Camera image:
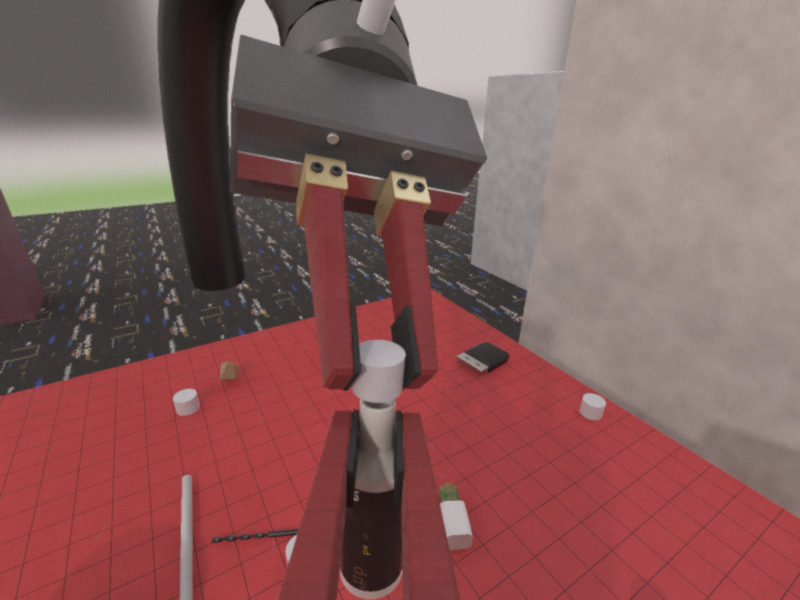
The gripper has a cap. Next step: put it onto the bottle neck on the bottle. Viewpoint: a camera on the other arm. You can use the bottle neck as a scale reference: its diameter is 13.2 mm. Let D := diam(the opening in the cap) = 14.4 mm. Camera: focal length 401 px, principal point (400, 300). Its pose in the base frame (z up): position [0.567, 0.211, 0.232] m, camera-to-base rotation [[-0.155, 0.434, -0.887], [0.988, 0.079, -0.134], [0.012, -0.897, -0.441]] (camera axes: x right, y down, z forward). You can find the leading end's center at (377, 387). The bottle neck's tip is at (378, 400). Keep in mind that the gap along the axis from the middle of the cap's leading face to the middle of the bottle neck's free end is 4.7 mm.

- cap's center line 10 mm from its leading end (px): (378, 364)
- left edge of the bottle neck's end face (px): (360, 400)
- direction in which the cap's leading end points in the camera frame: [-0.07, 0.92, 0.40]
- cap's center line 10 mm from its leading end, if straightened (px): (378, 362)
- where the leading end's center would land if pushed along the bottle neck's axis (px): (376, 398)
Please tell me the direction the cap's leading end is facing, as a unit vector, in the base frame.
[0.06, -0.05, -1.00]
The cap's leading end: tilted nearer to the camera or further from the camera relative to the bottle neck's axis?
further
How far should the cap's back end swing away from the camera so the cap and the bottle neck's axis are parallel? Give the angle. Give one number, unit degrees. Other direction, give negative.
7
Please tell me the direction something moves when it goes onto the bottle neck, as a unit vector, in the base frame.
[0.17, -0.01, -0.99]
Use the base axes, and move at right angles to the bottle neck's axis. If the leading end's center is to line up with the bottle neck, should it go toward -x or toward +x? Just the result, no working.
+x
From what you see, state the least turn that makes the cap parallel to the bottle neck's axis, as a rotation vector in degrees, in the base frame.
[2, -6, 0]
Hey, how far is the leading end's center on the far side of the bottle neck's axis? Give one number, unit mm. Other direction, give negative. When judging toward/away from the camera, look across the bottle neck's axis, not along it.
2
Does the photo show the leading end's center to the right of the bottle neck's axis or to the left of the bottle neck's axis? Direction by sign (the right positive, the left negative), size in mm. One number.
-1
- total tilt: 7°
